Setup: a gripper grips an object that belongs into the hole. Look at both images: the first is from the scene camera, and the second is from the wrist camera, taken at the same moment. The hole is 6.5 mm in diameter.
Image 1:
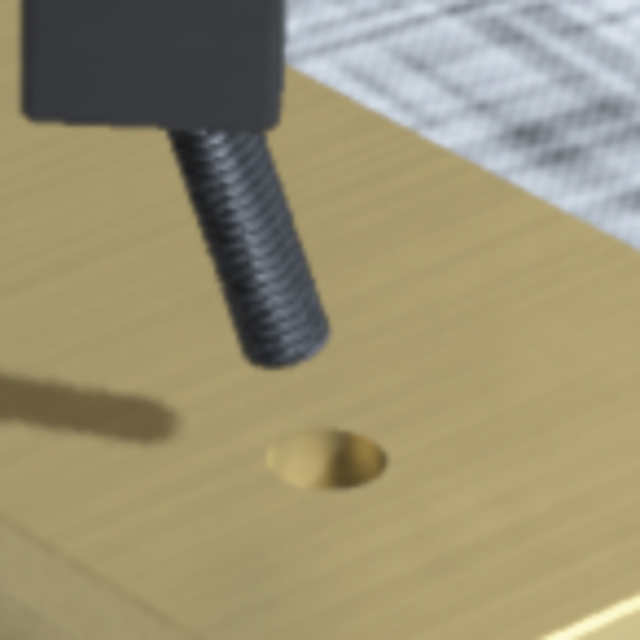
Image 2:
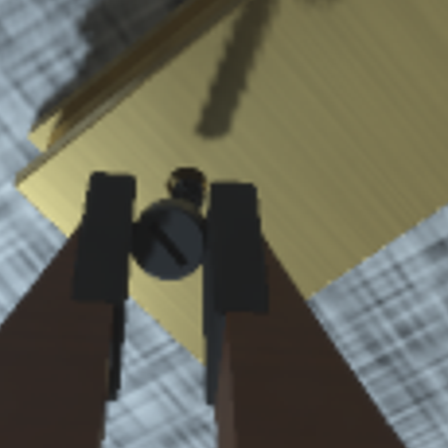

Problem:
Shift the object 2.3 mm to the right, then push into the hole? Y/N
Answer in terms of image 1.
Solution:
No. Tilt the object's tail end 16.9 deg to the right and 6.1 deg further from the camera, pivoting on its tip. Then make that move, and slide it straight in.
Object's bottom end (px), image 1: [287, 343]
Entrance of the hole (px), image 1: [327, 459]
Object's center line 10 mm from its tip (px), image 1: [236, 193]
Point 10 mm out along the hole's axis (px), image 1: [332, 297]
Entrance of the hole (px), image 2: [186, 185]
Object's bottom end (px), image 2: [189, 193]
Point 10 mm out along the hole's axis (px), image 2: [186, 217]
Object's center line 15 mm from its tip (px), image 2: [179, 216]
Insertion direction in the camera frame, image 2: [-0.02, -0.47, 0.88]
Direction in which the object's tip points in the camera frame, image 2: [0.06, -0.18, 0.98]
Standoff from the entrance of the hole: 7.0 mm
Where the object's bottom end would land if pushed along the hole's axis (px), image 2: [189, 172]
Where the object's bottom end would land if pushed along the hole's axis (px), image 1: [283, 456]
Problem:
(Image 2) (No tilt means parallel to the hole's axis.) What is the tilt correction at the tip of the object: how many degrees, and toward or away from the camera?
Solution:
17.2° toward the camera
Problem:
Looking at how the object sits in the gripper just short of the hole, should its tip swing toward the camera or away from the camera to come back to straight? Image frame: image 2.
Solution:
Its tip should swing 17.2° toward the camera.
